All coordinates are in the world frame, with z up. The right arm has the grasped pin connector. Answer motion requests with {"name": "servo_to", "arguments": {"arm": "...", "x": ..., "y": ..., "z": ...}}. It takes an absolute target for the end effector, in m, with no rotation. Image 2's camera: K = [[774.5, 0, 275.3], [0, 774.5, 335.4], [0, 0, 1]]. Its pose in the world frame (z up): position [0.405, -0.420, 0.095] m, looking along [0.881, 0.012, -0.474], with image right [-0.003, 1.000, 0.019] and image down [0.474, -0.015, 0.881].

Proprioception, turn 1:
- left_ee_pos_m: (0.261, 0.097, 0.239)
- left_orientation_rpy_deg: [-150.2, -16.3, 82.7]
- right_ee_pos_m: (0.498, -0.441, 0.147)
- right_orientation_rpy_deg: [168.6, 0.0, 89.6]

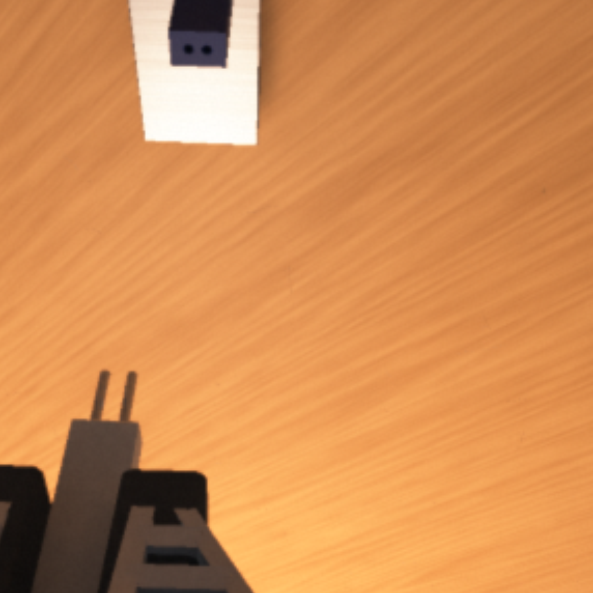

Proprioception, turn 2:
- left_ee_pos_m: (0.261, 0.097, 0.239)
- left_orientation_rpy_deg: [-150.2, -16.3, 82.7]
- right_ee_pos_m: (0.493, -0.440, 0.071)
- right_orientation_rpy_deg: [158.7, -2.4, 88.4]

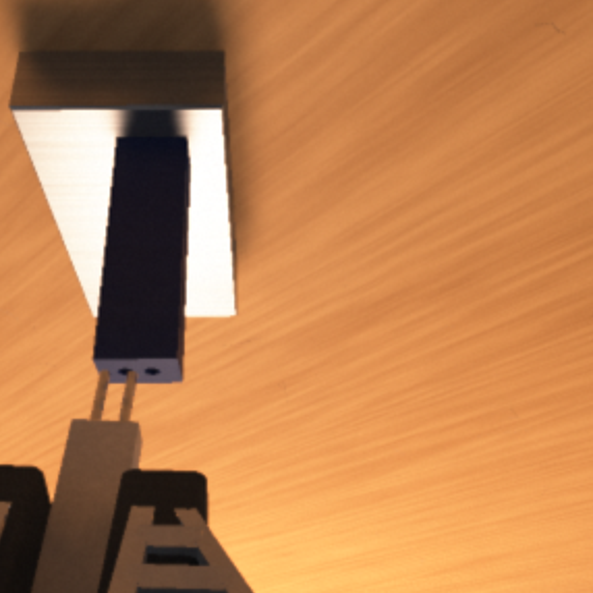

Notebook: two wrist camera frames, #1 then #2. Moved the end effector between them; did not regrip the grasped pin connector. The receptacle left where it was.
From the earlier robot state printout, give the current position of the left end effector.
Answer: (0.261, 0.097, 0.239)
